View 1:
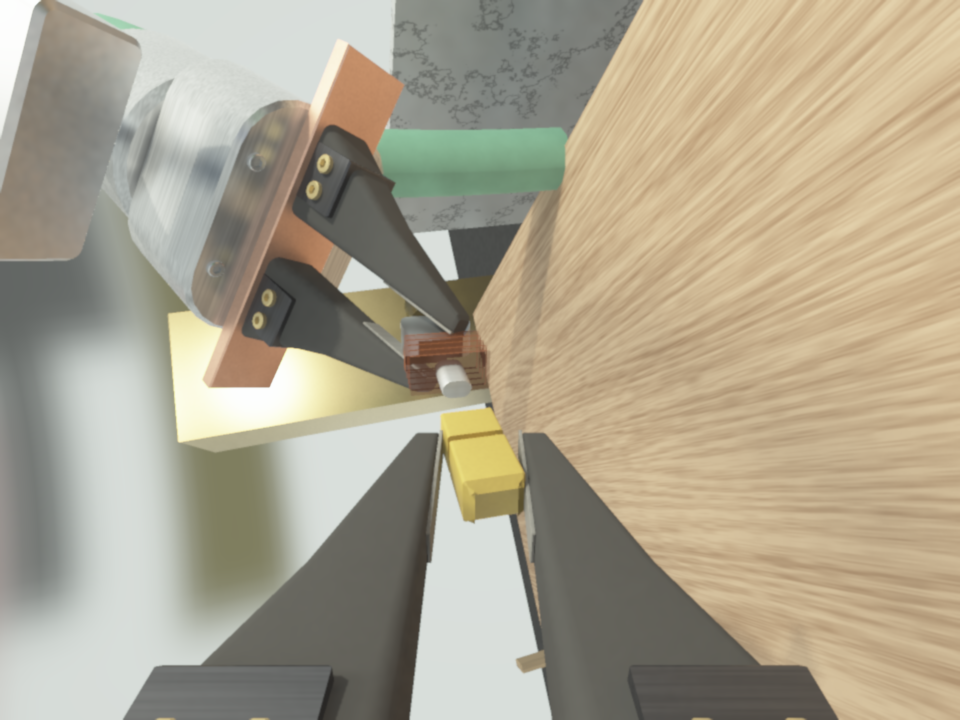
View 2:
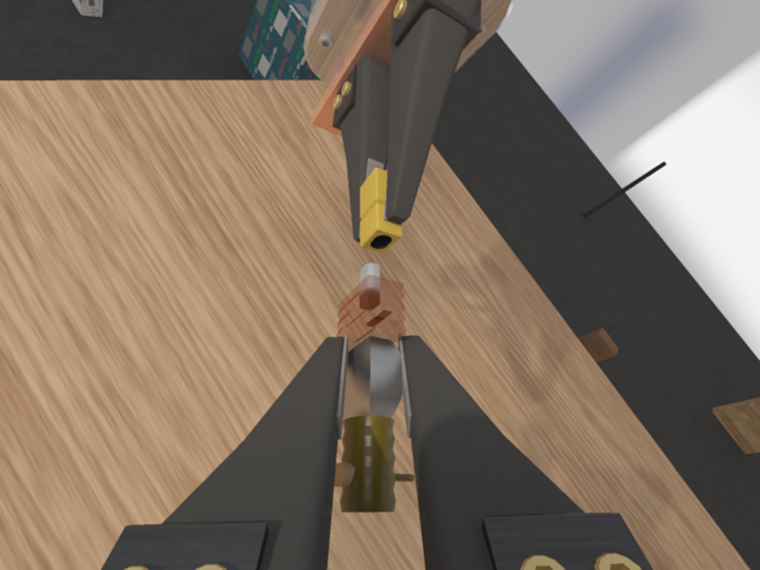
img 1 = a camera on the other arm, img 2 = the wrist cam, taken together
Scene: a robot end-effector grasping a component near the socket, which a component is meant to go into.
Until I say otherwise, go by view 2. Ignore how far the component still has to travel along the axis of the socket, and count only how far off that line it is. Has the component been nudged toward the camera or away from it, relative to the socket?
Toward it

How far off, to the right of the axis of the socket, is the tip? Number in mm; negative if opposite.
-3.2

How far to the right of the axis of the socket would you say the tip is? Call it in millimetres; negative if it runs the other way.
-3.2

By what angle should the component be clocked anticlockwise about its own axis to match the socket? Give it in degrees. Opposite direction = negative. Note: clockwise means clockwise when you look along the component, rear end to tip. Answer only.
-1

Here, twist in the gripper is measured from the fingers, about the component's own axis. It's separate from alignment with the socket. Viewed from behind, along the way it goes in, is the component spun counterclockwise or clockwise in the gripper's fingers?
clockwise

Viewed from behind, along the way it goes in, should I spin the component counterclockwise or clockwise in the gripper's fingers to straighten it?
counterclockwise
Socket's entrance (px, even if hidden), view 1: (466, 427)
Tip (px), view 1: (457, 389)
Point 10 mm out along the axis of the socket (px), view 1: (456, 403)
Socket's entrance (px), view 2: (381, 242)
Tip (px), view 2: (369, 268)
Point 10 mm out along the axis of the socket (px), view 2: (381, 272)
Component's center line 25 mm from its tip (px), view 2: (369, 358)
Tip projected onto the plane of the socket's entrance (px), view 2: (369, 238)
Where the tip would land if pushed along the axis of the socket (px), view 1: (466, 411)
